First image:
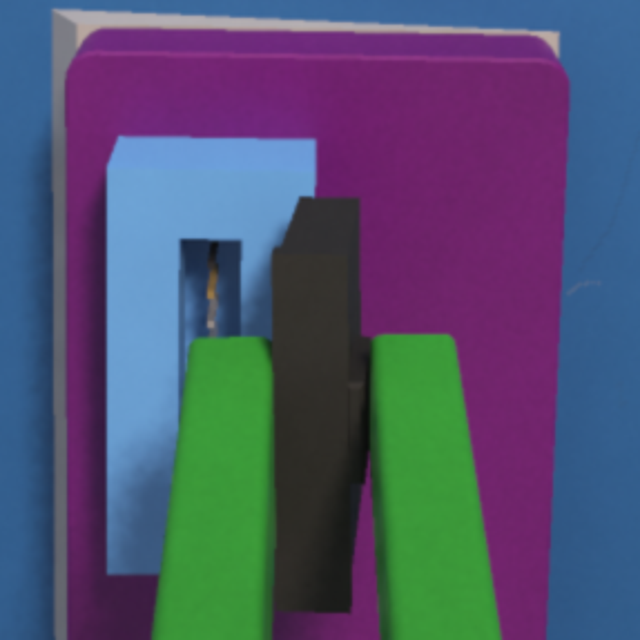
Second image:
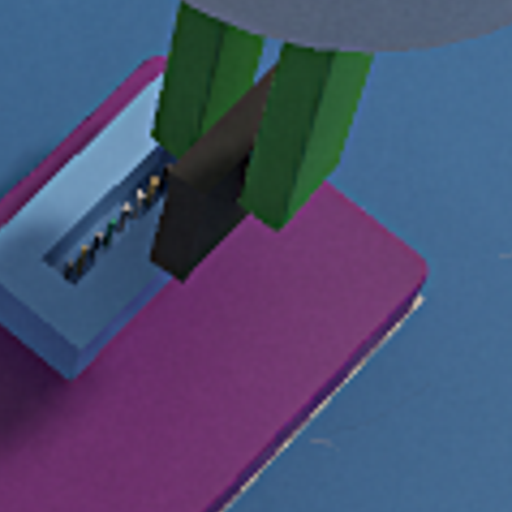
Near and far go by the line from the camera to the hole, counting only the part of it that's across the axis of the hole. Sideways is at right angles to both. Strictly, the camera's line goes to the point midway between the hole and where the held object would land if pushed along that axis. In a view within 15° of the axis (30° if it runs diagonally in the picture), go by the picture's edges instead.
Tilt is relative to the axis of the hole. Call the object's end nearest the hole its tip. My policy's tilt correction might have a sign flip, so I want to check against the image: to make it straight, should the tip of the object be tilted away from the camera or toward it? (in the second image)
The tip should be tilted away from the camera.
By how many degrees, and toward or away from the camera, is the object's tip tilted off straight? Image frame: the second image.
7.2 degrees, toward the camera.
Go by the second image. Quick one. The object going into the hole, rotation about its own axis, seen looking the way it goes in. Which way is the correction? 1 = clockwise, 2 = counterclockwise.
1
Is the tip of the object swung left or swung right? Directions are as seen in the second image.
It's swung right.
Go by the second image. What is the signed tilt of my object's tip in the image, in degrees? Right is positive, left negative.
2.7°
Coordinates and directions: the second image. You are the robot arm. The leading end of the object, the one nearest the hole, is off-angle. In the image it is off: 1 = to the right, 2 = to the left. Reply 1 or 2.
1
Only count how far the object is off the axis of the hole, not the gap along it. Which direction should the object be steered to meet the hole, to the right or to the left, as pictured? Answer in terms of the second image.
It should be steered to the left.
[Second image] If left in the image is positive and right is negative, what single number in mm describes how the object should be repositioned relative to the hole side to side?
+12.9 mm
